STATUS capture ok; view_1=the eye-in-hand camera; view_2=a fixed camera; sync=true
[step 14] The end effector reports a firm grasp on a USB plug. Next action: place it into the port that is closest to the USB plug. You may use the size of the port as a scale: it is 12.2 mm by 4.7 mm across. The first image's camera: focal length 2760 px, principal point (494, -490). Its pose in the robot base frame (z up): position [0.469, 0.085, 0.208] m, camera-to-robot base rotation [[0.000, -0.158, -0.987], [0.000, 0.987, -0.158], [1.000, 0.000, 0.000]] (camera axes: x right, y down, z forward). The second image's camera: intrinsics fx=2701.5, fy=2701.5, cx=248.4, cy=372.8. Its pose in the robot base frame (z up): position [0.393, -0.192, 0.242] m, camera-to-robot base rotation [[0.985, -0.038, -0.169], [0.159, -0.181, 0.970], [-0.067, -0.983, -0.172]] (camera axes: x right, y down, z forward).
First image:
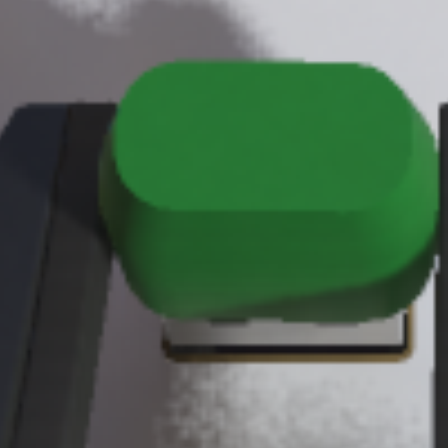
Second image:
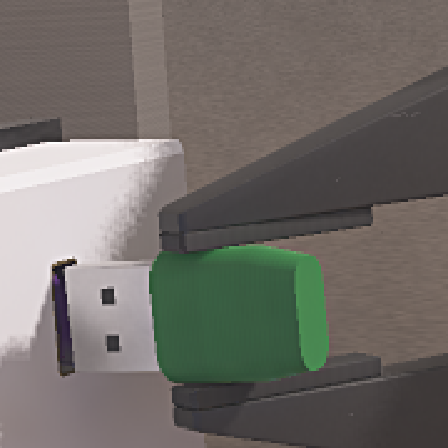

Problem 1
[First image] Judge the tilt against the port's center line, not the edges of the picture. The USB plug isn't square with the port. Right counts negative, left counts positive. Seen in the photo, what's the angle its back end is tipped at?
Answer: -1.9°
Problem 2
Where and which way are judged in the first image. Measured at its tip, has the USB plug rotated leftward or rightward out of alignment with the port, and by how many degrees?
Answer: Leftward, 1.9°
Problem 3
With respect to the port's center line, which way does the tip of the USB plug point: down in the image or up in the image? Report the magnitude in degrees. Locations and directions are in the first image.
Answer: Up, 0.5°
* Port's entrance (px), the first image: (289, 307)
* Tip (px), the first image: (287, 301)
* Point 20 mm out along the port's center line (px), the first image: (261, 202)
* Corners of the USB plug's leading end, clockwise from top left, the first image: (173, 256), (405, 258), (403, 347), (168, 345)
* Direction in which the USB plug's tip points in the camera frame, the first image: [-0.03, 0.48, 0.87]
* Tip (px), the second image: (78, 317)
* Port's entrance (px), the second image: (67, 317)
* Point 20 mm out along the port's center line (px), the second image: (220, 320)
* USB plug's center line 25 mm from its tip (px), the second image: (271, 313)
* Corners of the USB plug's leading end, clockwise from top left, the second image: (62, 268), (83, 262), (94, 366), (73, 373)
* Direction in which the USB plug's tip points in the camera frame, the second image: [-0.87, 0.01, 0.49]
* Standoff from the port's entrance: 1 mm
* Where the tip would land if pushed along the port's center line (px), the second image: (68, 317)
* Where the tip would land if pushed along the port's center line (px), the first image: (289, 308)
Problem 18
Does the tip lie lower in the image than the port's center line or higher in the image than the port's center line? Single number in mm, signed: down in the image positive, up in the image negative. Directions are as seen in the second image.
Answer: 0
